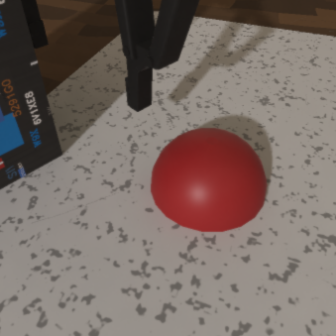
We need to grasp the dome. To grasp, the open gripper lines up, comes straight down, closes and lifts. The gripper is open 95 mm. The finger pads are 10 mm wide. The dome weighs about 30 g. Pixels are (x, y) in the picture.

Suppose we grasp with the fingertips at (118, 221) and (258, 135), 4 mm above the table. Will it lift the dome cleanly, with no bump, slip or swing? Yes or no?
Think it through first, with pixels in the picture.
Way in: clear.
The fingers overlap it by 25 mm from their tips.
Width at the pads: 55 mm
Once gripped, the pads press on it about 15° from head-on.
Weight: about 30 g
Center of mass: (209, 169), 7 mm horizontally from the middle of where it's gripped
The pads can hold that.
Answer: Yes
